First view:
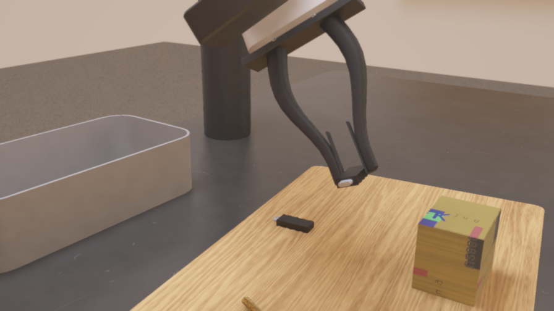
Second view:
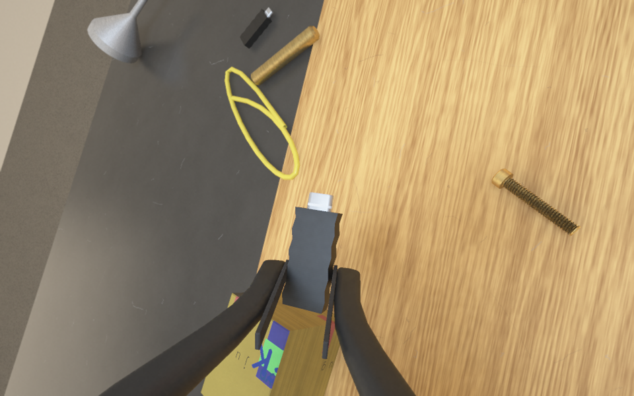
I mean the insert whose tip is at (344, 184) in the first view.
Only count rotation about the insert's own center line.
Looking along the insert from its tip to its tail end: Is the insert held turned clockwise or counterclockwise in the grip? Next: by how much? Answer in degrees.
clockwise, 14°
